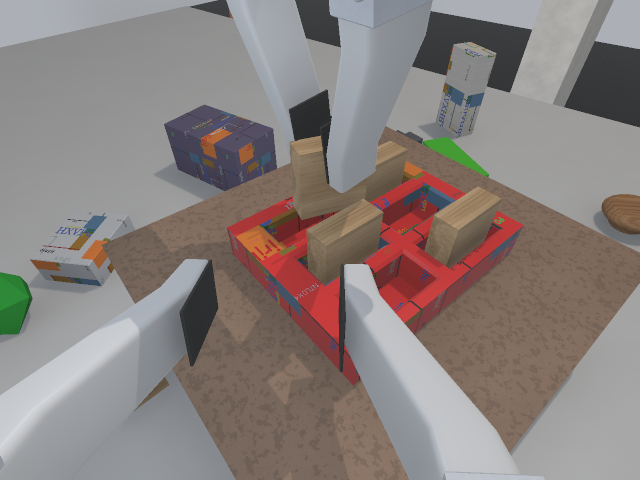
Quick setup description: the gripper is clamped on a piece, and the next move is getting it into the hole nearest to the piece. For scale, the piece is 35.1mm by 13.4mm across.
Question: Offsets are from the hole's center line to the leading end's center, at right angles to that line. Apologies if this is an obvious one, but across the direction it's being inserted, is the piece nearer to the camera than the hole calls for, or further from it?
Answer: further
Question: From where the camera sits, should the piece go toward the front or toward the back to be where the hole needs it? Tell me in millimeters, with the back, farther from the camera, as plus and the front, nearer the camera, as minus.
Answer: -2.8 mm
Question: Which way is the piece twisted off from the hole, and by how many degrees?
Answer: Clockwise, 17.7°
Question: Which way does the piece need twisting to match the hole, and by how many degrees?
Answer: Counterclockwise, 17.7°
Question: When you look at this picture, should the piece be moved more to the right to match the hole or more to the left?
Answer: left
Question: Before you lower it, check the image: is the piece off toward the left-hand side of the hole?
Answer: No
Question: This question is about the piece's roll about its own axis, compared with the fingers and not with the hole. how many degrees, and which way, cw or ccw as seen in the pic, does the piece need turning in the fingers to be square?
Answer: 17.7° ccw
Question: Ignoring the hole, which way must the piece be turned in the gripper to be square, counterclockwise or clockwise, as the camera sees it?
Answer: It must be turned counterclockwise in the gripper.
